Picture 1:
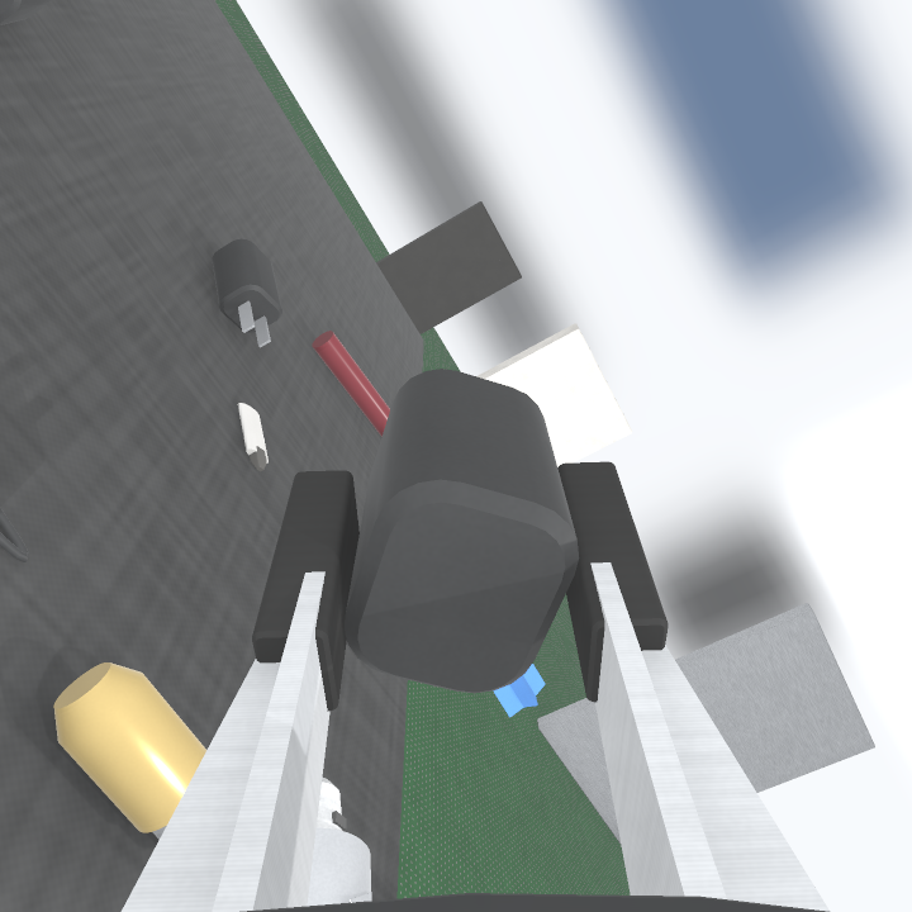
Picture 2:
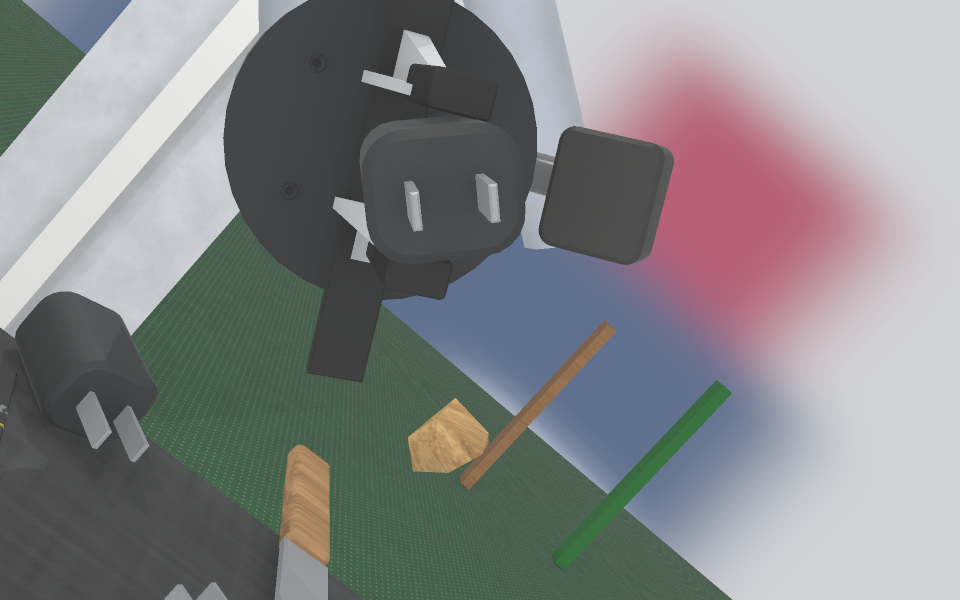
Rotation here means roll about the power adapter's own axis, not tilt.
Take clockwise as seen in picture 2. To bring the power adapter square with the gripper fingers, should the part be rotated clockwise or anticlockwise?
Clockwise
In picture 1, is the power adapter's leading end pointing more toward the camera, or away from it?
Away
